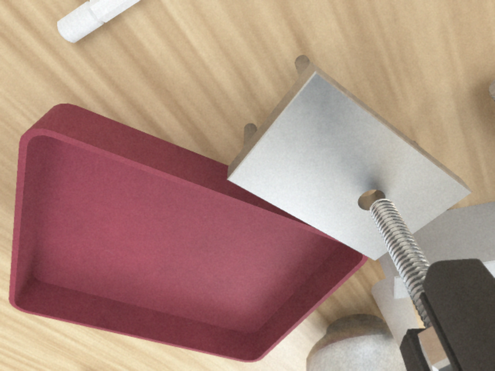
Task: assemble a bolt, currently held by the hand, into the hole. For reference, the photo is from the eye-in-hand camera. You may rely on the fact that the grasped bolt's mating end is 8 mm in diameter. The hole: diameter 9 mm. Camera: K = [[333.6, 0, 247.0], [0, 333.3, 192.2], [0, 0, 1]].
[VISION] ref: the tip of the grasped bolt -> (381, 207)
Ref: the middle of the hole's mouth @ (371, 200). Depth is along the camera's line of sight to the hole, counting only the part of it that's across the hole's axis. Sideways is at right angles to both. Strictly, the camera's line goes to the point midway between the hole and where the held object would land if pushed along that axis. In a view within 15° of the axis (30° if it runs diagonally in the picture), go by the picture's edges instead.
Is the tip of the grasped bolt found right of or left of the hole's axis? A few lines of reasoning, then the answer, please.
Tip at (381, 207), hole at (371, 200)
Gap along the axis ≈ 2.8 mm
Pushed straight in, it lands at (378, 202)
Its miss has a component of 5.7 px right
Scale that way ≈ 3.18 px/mm
Offset = 5.7 / 3.18 = 1.8 mm
Final answer: right
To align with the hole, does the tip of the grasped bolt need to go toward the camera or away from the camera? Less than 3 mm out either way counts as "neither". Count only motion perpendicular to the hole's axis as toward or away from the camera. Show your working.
Tip at (381, 207), hole at (371, 200)
Gap along the axis ≈ 2.8 mm
Pushed straight in, it lands at (378, 202)
Its miss has a component of 4.3 px away from the camera
Scale that way ≈ 2.19 px/mm
Offset = 4.3 / 2.19 = 2.0 mm
Final answer: neither
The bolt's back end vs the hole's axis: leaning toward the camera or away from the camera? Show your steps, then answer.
If it were straight, the bolt would be seen about 45° from end-on
It's seen about 42° from end-on
Its back end leans 45 - 42 = 3° toward the camera, so its tip points away from the camera
Final answer: toward
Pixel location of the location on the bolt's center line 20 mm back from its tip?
(404, 251)
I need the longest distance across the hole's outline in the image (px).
29
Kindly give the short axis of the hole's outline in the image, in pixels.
20
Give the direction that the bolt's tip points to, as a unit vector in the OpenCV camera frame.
[0.01, -0.57, 0.82]
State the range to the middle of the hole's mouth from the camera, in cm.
11.8 cm
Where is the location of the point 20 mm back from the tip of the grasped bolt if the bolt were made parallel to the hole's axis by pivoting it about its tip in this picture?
(403, 254)
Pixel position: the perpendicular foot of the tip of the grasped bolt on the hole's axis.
(374, 205)
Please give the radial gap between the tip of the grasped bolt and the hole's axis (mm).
2.7
